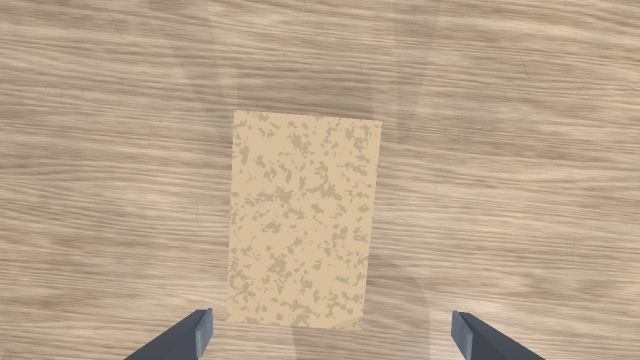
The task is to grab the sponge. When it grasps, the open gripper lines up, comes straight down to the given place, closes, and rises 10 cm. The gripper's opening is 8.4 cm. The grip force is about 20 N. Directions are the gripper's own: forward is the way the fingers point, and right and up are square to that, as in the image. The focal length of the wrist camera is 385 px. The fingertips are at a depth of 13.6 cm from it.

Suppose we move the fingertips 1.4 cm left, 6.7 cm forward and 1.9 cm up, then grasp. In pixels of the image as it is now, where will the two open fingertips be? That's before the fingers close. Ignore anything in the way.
(220, 218) and (383, 219)

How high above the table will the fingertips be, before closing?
1.4 cm

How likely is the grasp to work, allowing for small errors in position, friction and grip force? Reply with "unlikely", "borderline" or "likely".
likely
